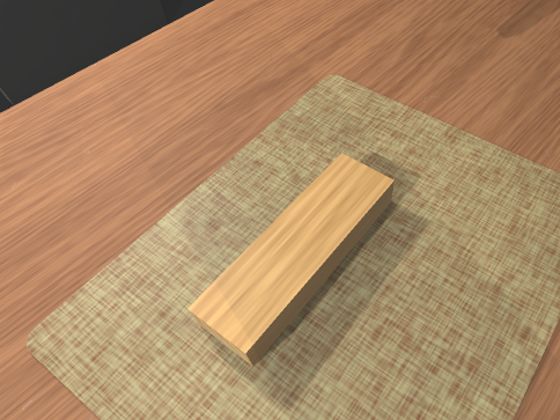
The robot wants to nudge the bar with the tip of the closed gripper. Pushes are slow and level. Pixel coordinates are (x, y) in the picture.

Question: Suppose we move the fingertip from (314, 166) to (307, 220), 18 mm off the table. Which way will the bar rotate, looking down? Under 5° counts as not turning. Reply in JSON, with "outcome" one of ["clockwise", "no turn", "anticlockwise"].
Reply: {"outcome": "clockwise"}
